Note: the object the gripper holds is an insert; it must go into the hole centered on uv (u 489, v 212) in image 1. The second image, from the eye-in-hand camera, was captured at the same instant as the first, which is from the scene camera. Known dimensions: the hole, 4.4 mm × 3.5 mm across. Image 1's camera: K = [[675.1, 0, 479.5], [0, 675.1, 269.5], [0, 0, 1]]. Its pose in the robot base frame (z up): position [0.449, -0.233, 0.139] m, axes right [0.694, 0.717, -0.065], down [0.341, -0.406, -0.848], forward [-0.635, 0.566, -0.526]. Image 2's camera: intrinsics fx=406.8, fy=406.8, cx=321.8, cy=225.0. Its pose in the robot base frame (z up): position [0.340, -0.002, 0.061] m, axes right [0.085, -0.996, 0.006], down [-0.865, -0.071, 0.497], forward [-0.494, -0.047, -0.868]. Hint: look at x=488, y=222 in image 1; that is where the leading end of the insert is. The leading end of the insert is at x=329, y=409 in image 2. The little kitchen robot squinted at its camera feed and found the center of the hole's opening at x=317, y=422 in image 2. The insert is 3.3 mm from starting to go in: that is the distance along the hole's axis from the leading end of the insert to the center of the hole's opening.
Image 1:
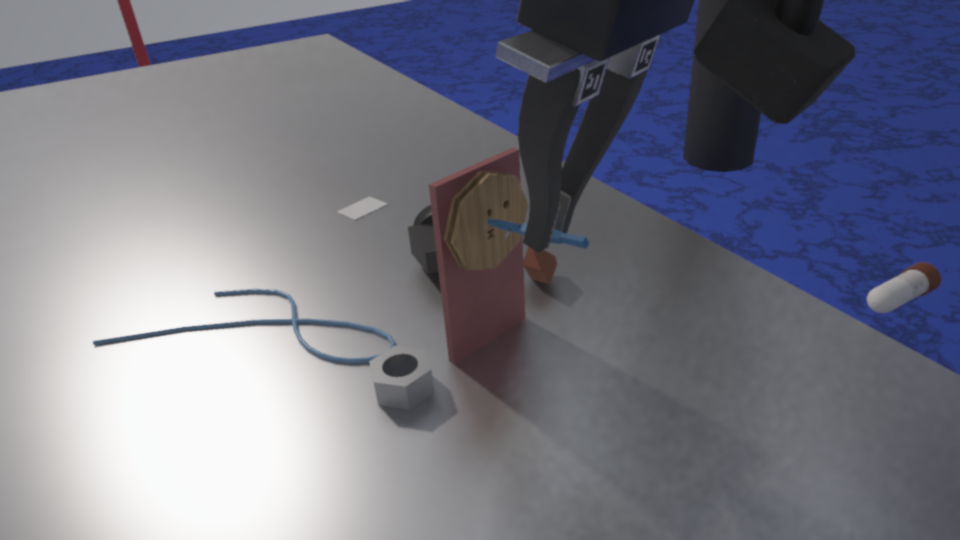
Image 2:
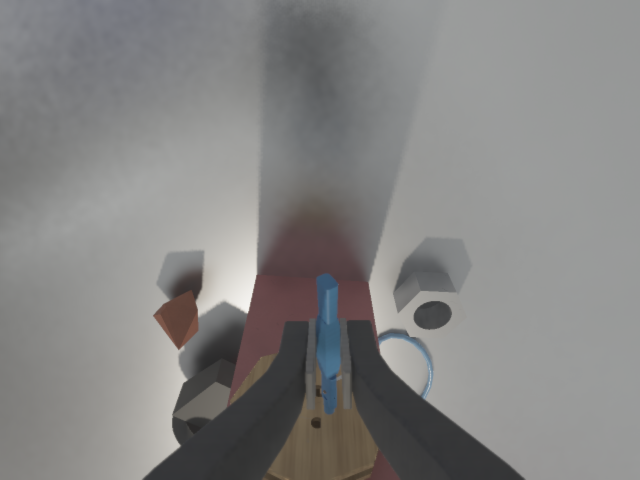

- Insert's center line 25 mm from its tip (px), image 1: x=526, y=230
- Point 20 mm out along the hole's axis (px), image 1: x=516, y=223
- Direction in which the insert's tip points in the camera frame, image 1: [-0.75, -0.21, 0.62]
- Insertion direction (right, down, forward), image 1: [-0.69, -0.34, 0.63]
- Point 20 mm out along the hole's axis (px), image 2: x=321, y=383
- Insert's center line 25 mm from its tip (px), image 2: x=328, y=365
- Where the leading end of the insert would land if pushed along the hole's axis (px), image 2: x=328, y=415
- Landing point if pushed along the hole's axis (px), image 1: x=484, y=220

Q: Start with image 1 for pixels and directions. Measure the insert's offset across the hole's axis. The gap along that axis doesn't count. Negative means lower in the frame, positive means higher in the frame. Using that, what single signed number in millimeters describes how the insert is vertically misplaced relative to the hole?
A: -4.7 mm

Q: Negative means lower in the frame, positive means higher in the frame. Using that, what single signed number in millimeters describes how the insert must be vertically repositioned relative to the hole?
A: +4.7 mm

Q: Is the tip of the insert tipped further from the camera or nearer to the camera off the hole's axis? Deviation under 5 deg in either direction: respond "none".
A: none

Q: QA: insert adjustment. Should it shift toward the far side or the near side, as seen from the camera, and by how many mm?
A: Far side, 1.5 mm

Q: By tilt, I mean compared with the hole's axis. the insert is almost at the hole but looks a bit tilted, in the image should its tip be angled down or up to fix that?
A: its tip should be angled up.

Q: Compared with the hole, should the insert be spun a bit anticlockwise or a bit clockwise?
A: clockwise

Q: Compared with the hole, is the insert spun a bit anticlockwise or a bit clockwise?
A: anticlockwise

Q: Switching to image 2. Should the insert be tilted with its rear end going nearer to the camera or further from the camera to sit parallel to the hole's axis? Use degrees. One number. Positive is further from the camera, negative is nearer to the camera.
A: 7

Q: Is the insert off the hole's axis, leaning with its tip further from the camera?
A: Yes
